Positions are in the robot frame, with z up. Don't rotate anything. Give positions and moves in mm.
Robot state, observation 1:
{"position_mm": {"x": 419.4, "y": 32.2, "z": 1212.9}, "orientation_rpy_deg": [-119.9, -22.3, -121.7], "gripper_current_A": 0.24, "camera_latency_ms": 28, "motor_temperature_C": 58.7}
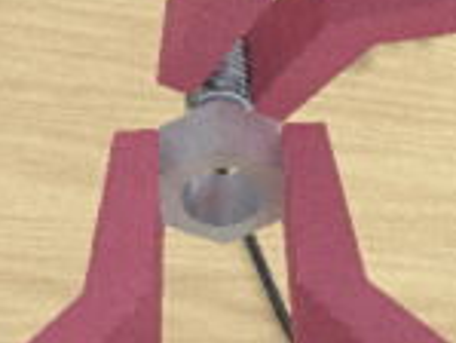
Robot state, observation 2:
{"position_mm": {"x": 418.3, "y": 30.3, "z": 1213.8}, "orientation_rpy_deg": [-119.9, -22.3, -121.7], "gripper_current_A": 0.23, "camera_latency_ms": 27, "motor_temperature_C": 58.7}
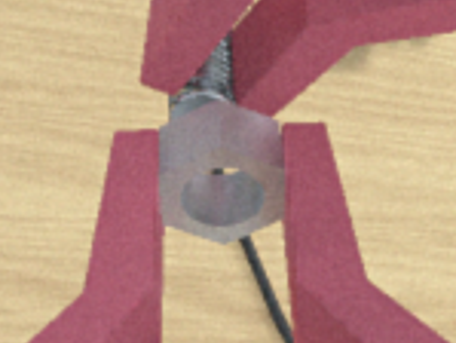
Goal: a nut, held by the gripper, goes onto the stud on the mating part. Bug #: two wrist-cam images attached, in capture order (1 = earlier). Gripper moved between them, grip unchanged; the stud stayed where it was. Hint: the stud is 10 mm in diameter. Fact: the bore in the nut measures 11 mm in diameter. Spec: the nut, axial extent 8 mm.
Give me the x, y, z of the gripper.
{"x": 418.3, "y": 30.3, "z": 1213.8}
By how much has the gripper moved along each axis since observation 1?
{"x": -1.1, "y": -1.9, "z": 0.9}
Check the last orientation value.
[-119.9, -22.3, -121.7]
